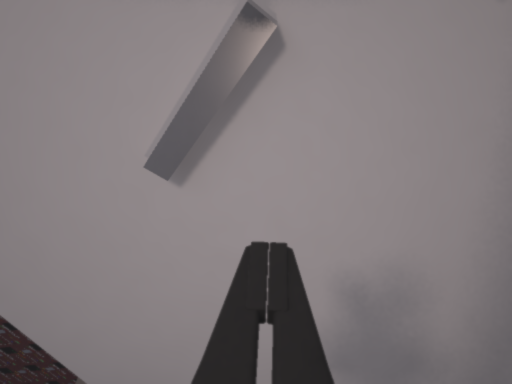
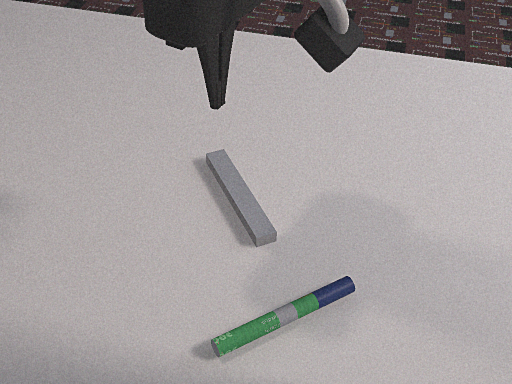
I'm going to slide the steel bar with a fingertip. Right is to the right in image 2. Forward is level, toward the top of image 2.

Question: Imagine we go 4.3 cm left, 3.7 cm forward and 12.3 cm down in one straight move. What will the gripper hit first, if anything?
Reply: Nothing
